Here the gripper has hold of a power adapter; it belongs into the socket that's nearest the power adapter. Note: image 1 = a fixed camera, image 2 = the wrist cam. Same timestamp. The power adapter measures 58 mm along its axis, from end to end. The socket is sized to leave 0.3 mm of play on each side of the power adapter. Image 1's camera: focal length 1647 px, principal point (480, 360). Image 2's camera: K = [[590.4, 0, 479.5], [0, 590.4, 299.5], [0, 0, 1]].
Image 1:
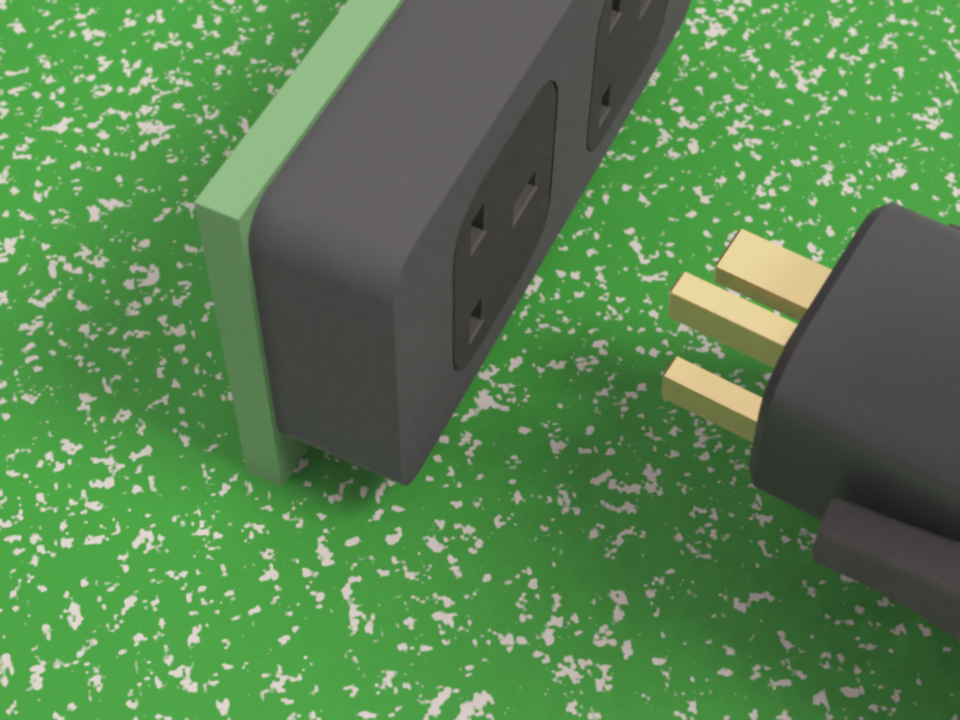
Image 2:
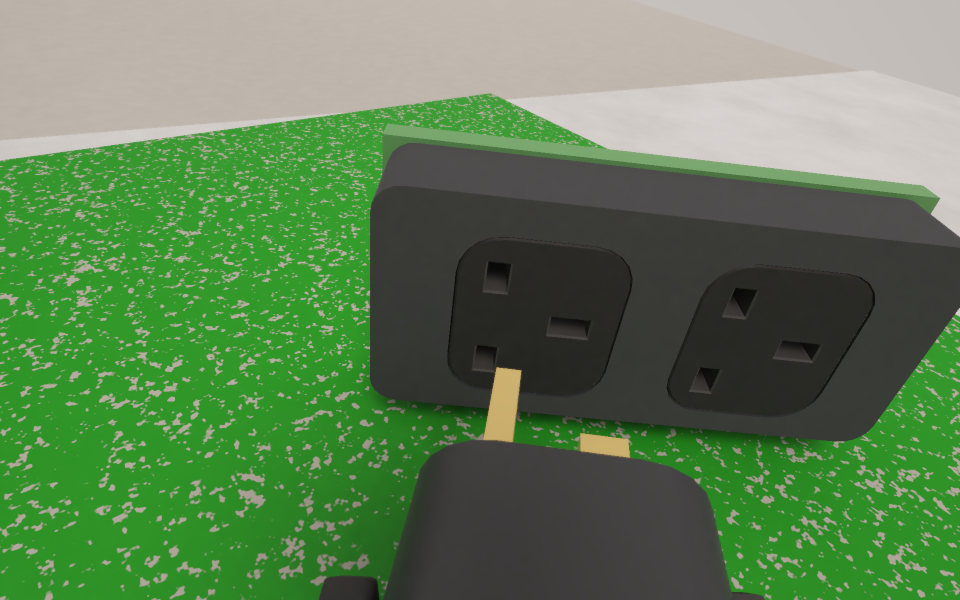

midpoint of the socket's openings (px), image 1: (505, 230)
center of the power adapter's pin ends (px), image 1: (701, 289)
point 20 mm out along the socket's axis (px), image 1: (627, 276)
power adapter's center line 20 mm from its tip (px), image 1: (824, 347)
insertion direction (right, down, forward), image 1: [-0.90, -0.36, 0.24]
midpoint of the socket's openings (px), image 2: (534, 325)
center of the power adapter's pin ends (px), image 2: (558, 436)
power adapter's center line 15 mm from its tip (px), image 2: (555, 509)
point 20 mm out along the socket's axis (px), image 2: (540, 390)
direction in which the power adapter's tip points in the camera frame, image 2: [0.14, -0.54, 0.83]
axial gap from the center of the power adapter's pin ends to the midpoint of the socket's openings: 30.9 mm
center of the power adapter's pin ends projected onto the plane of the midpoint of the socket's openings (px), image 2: (546, 326)
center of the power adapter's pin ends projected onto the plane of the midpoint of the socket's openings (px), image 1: (512, 218)

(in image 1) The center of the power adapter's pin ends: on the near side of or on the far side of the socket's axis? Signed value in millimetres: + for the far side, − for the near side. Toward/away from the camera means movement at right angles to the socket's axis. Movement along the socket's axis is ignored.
1.5

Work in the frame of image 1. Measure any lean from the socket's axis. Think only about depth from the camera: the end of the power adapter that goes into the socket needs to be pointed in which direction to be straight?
Toward the camera

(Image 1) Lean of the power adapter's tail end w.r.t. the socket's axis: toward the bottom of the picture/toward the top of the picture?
down

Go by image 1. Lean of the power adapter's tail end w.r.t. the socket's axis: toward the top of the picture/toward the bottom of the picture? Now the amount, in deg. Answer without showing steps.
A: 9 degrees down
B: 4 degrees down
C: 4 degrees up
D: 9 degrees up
B

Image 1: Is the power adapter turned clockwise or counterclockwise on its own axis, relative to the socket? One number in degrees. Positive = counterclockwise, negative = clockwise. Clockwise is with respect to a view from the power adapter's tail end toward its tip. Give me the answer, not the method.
4

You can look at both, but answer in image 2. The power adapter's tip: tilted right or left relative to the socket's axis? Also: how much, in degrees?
6 degrees right

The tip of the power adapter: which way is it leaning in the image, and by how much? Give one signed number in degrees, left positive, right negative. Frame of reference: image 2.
-6°
